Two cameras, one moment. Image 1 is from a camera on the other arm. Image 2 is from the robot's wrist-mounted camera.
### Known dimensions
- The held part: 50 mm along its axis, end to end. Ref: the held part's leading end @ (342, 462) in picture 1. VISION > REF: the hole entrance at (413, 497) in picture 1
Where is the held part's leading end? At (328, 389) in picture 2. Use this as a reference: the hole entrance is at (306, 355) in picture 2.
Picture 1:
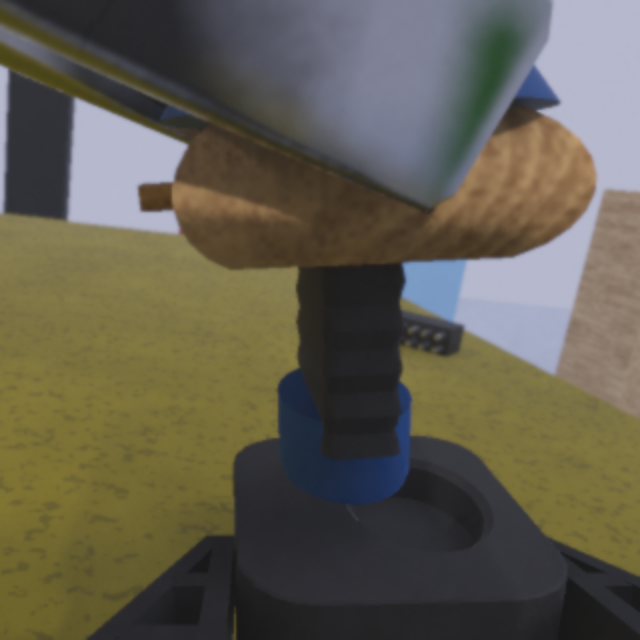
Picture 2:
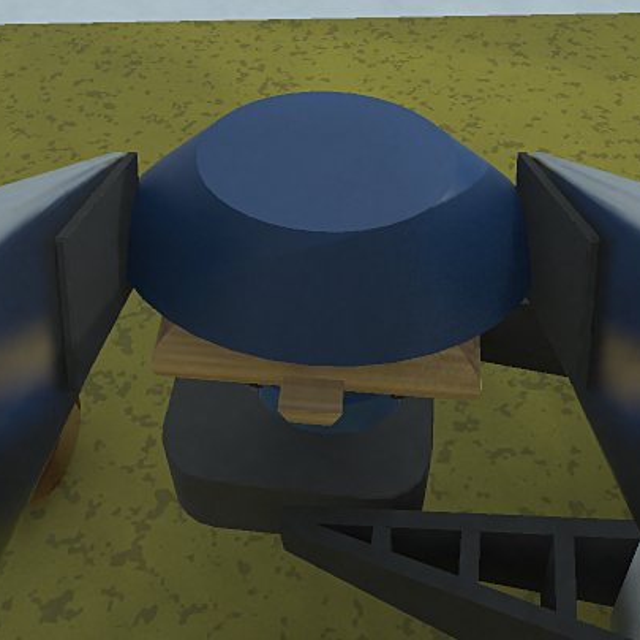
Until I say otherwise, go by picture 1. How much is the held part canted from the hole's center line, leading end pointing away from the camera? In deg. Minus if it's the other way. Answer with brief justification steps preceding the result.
If it were straight, the held part would be seen about 65° from end-on
It's seen about 65° from end-on
Its rear end leans 65 - 65 = 0°
Answer: 0
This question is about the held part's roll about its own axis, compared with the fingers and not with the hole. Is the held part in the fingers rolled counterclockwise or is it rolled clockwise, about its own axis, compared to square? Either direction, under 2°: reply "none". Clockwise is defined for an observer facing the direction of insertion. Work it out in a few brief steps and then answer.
Across its leading end, its midline runs from (283, 465) to (400, 458)
Square in the fingers, that would run from (284, 468) to (398, 456)
So it's rolled about 5° clockwise
Answer: clockwise
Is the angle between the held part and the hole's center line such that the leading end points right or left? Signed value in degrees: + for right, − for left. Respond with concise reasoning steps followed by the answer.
Leading end at (342, 462)
30 mm back along its center line: (343, 202)
If it were straight, that would be at (353, 201)
The difference has a component of 10.0 px left
At about 9.55 px/mm, that's 10.0 / 9.55 = 1.0 mm
Its rear end leans asin(1.0 / 30) = 2° that way, so its leading end points right
Answer: 2
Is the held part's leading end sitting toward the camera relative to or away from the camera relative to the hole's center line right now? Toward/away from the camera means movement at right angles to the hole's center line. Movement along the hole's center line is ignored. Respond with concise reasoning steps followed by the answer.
Picture 1: leading end at (342, 462), hole at (413, 497)
Picture 2: leading end at (328, 389), hole at (306, 355)
Let g be the gap along the axis, d the offset away from picture 1's camera, and s the offset to the right in picture 1
s ≈ -8.9 mm
In picture 1 it looks 3.1 mm out along the axis: 0.89 g + 0.46 d + 0.03 s = 3.1
In picture 2 it looks 3.2 mm across the axis (right is positive): -0.92 d + 0.39 s = 3.2
Solving: g = 7.5 mm, d = -7.3 mm
Answer: toward
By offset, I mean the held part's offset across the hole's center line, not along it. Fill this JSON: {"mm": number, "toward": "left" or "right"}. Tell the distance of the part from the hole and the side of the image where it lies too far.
{"mm": 8.9, "toward": "left"}
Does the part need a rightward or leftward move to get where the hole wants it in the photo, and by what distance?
Rightward, 8.9 mm
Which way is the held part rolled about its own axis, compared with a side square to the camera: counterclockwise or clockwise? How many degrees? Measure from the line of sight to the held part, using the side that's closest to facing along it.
counterclockwise, 11°
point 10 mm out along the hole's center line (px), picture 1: (419, 425)
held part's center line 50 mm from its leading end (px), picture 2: (326, 158)
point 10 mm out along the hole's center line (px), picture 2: (305, 319)
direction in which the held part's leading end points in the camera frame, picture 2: [0.01, 0.68, 0.73]
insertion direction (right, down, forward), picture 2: [0.00, 0.71, 0.71]
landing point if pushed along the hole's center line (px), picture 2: (328, 415)
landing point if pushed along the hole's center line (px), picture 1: (339, 518)
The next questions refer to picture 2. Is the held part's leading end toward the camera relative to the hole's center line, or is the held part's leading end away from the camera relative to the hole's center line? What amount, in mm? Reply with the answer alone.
toward, 11.0 mm
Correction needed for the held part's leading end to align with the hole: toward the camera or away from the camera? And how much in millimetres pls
away, 11.0 mm
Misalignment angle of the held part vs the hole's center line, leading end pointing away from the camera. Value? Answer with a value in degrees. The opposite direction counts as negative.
2
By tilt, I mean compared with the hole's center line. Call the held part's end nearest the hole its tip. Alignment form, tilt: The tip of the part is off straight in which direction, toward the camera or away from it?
The tip is off straight by 2° away from the camera.
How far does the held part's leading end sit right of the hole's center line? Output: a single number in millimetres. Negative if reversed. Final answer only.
3.4
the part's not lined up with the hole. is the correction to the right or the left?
to the left
